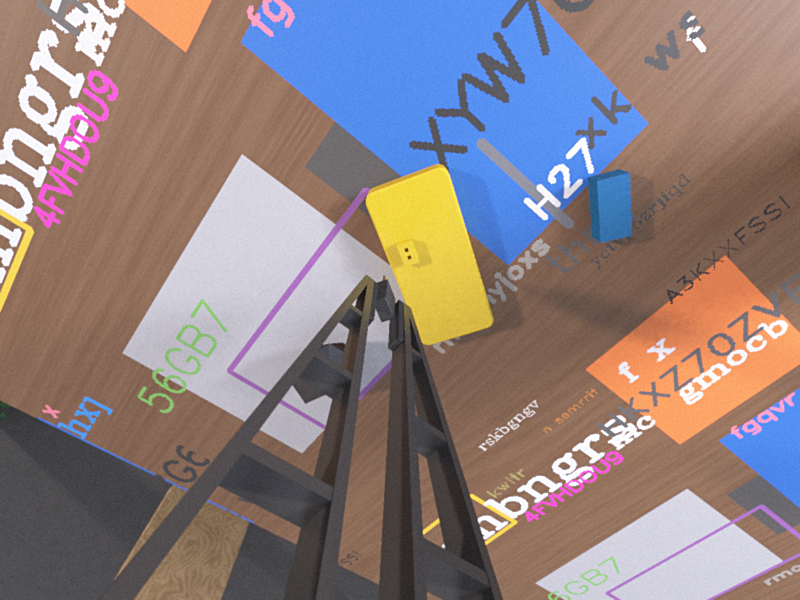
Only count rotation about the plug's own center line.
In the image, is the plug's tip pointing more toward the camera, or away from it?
away

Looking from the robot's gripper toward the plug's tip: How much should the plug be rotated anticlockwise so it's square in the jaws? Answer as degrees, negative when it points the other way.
31
